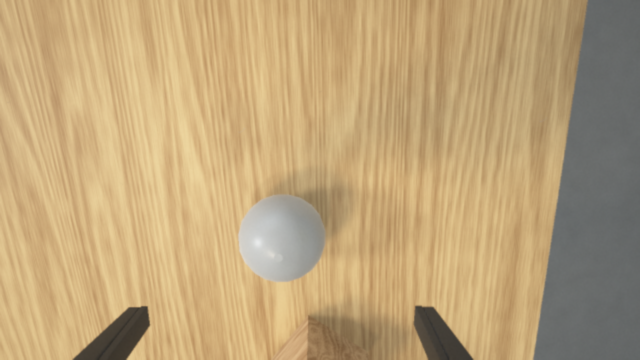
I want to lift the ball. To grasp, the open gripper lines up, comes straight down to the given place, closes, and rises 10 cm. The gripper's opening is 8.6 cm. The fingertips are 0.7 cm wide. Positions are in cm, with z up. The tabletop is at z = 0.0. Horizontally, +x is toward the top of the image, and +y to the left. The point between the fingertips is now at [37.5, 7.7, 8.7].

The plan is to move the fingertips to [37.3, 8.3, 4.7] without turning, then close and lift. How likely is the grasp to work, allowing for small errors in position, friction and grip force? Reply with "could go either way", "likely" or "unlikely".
unlikely

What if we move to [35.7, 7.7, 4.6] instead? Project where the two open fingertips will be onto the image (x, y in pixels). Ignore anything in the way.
[196, 291] and [386, 291]

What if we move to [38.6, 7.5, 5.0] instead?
[193, 235] and [397, 235]

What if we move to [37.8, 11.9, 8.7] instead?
[17, 305] and [287, 305]

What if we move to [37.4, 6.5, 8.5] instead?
[189, 311] and [448, 311]
